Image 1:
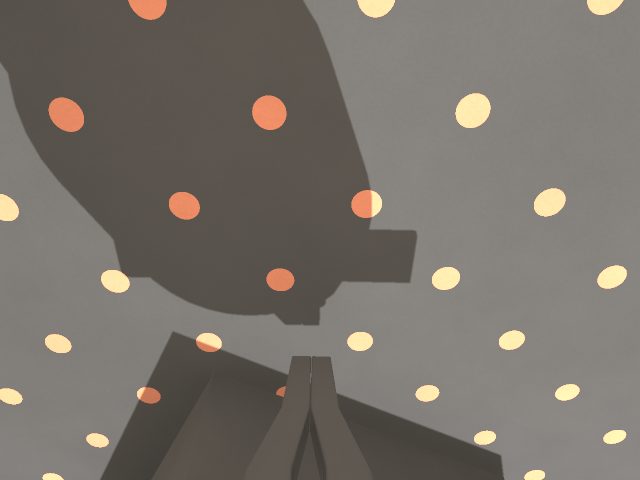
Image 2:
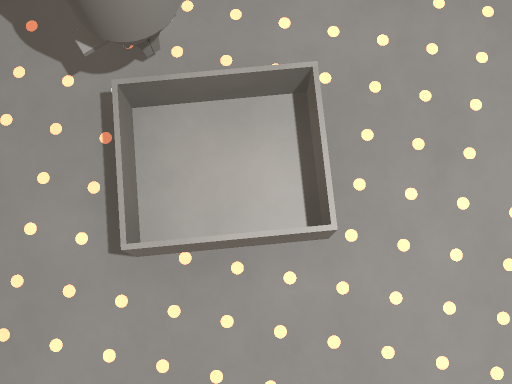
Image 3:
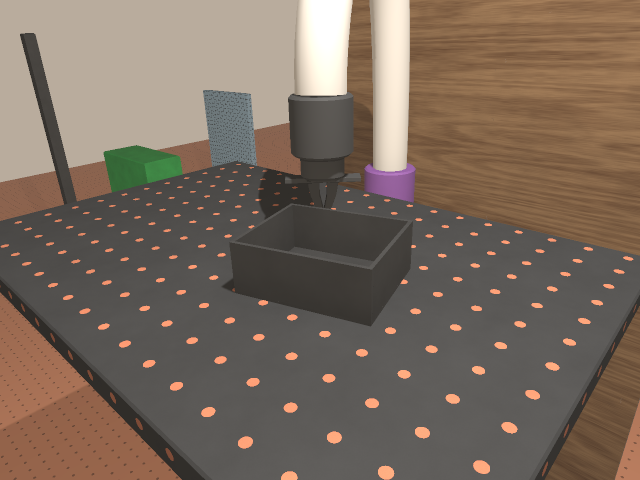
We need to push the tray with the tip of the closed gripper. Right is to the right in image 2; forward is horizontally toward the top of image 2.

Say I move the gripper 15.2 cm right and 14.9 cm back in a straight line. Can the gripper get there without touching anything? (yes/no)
no
